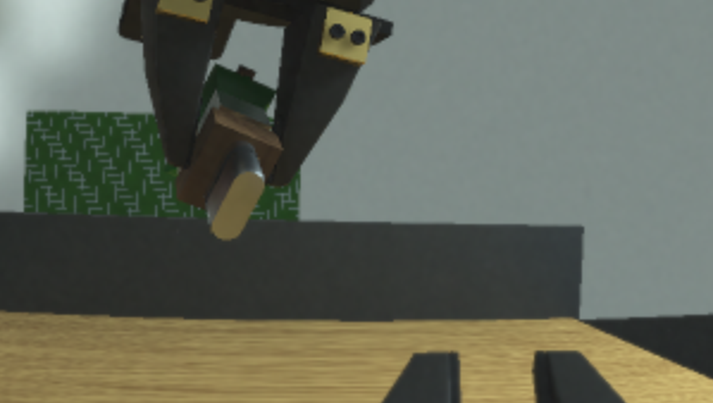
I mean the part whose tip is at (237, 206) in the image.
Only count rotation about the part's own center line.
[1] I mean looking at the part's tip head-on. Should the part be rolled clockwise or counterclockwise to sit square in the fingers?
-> counterclockwise

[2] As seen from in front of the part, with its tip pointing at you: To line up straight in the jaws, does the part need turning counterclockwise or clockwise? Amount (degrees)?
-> counterclockwise, 10°

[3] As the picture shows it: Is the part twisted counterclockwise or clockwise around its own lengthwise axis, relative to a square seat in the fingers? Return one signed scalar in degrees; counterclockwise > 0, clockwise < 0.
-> -10
